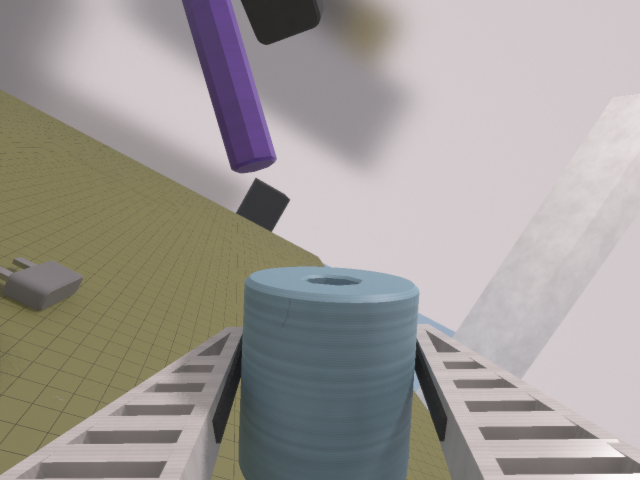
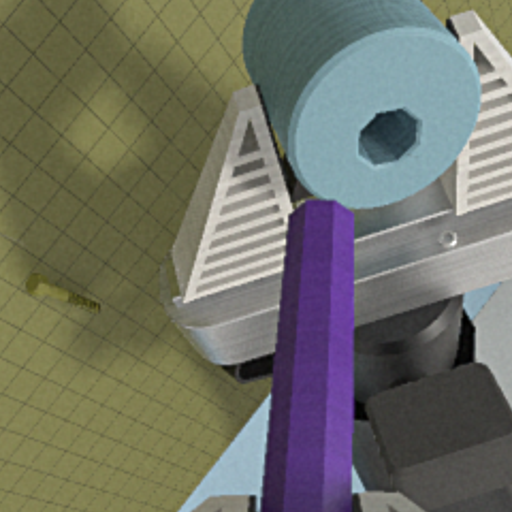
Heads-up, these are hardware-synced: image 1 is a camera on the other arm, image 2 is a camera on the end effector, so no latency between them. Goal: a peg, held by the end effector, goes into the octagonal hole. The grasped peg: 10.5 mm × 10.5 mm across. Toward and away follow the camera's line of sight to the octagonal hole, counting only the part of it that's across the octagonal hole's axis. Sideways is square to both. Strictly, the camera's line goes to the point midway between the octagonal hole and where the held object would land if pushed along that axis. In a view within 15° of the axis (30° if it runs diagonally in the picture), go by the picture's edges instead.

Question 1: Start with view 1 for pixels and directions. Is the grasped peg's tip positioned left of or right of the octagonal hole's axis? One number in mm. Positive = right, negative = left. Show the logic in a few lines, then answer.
Leading end at (255, 167), octagonal hole at (331, 279)
Gap along the axis ≈ 25.1 mm
Pushed straight in, it lands at (251, 269)
Its miss has a component of 80.3 px left
Scale that way ≈ 4.29 px/mm
Offset = 80.3 / 4.29 = 18.7 mm
So: -18.7
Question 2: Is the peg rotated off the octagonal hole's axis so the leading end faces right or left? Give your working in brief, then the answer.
Leading end at (255, 167)
30 mm back along its center line: (220, 47)
If it were straight, that would be at (260, 40)
The difference has a component of 40.7 px left
At about 4.24 px/mm, that's 40.7 / 4.24 = 9.6 mm
Its back end leans asin(9.6 / 30) = 19° that way, so its leading end points right
So: right
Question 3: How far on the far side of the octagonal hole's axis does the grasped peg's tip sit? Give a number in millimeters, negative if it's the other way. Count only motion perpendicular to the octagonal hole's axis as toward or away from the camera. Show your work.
View 1: leading end at (255, 167), octagonal hole at (331, 279)
View 2: leading end at (321, 221), octagonal hole at (388, 139)
Let g be the gap along the axis, d the offset away from view 1's camera, and s the offset to the right in view 1
s ≈ -18.7 mm
In view 1 it looks 26.1 mm out along the axis: 0.99 g + 0.16 d + 0.02 s = 26.1
In view 2 it looks 4.7 mm out along the axis: 0.64 g - 0.75 d + 0.17 s = 4.7
Solving: g = 25.0 mm, d = 10.8 mm
So: 10.8
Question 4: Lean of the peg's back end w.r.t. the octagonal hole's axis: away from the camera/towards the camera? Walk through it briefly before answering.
If it were straight, the peg would be seen about 98° from end-on
It's seen about 103° from end-on
Its back end leans 103 - 98 = 5° away from the camera, so its leading end points towards the camera
So: away
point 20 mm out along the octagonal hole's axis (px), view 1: (336, 188)
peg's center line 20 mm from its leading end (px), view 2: (316, 314)
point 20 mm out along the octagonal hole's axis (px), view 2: (429, 201)
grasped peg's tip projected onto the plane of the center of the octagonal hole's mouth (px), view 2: (282, 138)
